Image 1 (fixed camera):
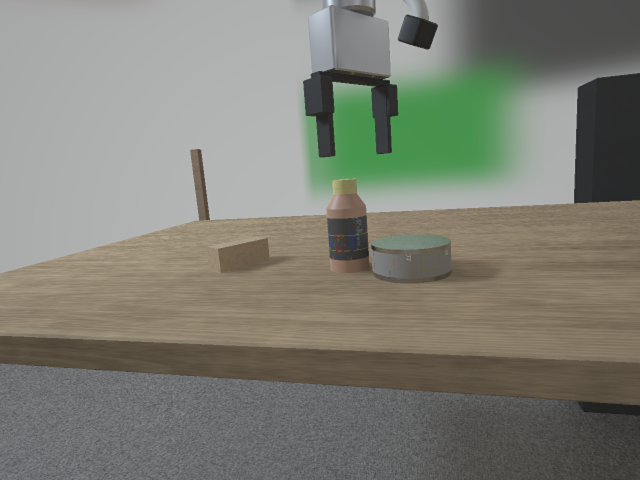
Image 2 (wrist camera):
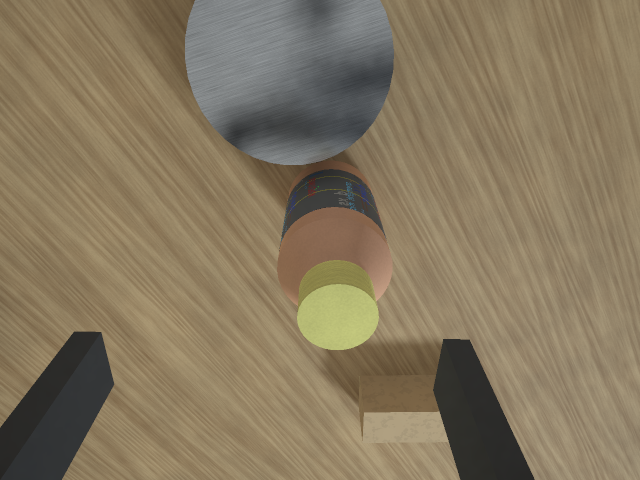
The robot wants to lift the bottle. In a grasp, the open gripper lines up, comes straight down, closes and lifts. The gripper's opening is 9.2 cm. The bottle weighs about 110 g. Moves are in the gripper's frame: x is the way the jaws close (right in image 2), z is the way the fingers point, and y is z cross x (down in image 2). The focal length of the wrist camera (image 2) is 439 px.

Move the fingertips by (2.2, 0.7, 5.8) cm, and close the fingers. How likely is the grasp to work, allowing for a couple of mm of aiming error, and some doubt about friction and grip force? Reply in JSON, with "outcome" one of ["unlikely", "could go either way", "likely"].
{"outcome": "likely"}
